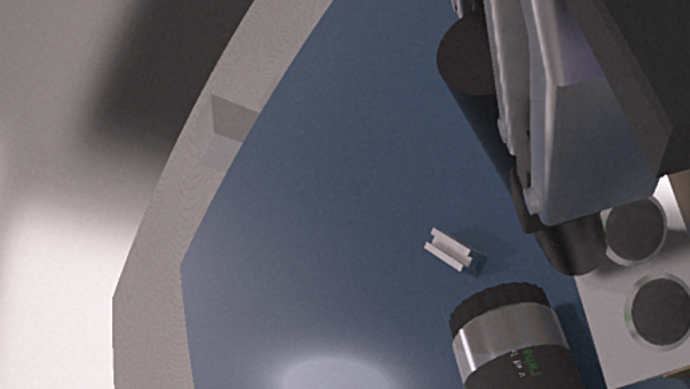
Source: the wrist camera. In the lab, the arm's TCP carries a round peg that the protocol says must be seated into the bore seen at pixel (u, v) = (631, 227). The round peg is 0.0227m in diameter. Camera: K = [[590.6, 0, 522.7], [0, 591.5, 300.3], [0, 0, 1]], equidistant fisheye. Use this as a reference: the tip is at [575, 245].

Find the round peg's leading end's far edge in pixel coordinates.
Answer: [547, 236]
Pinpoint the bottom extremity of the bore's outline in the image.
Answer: [625, 260]
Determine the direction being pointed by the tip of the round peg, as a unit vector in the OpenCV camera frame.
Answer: [0.22, 0.25, 0.94]
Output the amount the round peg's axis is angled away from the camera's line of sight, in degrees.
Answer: 21
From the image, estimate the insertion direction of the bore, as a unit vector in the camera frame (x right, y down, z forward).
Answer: [0.59, 0.00, 0.81]
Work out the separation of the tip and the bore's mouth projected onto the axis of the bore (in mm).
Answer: 8.6
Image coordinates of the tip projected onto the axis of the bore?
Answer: [620, 224]
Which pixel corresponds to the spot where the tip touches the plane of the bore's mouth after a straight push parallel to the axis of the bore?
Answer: [587, 247]
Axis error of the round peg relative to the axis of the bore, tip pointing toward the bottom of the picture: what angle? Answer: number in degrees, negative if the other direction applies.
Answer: 19
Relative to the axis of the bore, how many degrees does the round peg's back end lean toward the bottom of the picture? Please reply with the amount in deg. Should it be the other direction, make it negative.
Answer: -19
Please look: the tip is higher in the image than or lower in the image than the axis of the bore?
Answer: Lower
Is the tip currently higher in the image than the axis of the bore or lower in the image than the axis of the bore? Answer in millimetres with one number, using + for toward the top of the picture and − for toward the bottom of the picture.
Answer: -10.5
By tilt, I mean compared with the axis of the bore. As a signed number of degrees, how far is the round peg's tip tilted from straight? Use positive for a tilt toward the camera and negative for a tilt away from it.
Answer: -19°
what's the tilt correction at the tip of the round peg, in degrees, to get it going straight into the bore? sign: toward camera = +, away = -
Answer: +19°
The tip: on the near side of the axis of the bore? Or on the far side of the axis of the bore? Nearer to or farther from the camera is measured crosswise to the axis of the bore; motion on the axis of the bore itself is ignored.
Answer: Far side
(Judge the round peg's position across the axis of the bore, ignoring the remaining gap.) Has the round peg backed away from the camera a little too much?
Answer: Yes
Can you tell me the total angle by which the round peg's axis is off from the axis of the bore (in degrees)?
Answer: 27
